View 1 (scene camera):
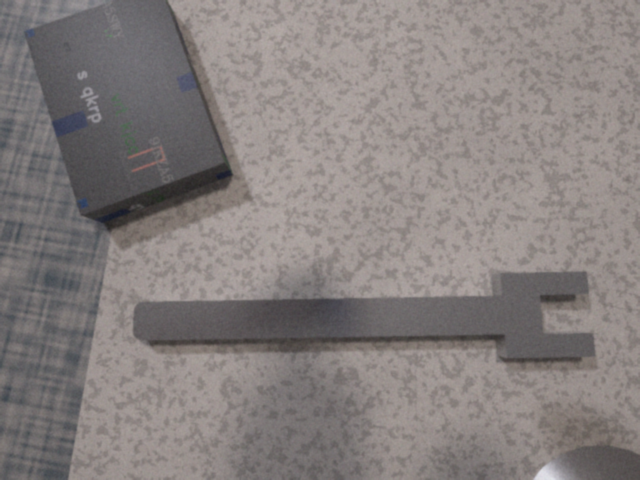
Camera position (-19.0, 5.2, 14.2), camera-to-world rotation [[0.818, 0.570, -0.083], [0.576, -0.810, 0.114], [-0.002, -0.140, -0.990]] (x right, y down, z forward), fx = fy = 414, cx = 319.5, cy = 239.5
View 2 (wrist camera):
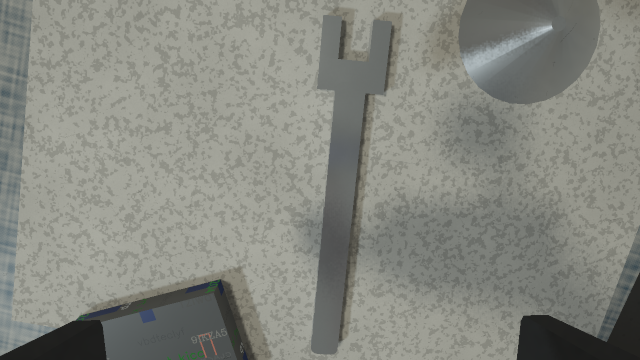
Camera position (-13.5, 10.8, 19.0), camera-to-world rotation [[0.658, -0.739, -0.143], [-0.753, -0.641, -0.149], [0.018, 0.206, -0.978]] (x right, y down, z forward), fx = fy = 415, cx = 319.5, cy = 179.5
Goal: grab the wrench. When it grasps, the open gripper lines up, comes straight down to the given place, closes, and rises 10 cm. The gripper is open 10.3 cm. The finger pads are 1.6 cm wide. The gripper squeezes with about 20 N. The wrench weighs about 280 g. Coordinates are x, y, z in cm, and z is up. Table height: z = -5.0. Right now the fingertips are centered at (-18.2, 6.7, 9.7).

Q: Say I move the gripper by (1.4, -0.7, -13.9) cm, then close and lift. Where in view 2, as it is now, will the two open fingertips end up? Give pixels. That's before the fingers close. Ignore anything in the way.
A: (248, 191) and (426, 190)

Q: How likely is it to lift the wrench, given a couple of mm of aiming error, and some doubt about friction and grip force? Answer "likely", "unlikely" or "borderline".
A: borderline
